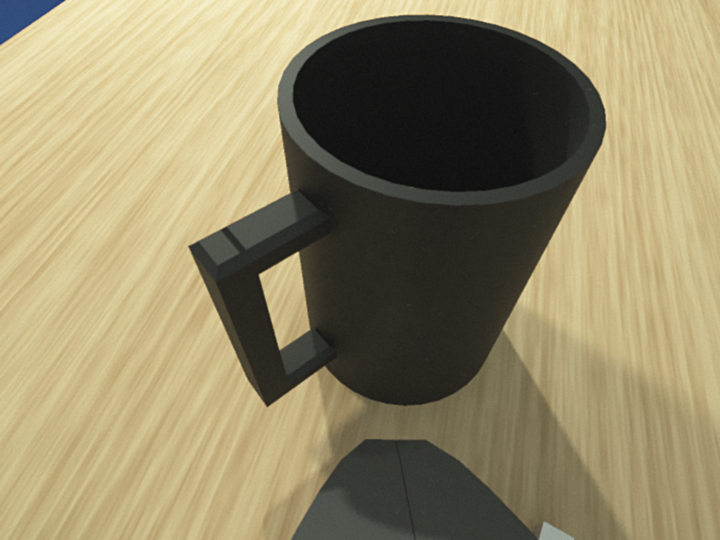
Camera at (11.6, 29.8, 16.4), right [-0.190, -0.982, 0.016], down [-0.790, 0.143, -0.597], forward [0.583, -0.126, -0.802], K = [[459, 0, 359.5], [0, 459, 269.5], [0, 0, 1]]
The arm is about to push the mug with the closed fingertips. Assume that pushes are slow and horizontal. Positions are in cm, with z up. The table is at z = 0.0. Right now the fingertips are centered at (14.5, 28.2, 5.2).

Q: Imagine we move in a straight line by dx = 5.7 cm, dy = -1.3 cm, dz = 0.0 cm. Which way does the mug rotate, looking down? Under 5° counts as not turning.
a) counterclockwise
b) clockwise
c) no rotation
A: c

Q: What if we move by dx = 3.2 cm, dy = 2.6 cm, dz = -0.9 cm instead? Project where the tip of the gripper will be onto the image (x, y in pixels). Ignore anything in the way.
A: (278, 360)

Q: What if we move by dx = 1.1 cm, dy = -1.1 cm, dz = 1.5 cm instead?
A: (435, 372)

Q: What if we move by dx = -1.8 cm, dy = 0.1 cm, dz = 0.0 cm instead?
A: (409, 535)

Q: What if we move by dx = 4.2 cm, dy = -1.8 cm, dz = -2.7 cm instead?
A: (412, 336)

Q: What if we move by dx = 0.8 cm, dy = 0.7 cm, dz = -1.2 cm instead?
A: (357, 436)

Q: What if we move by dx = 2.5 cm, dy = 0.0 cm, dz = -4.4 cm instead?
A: (367, 410)
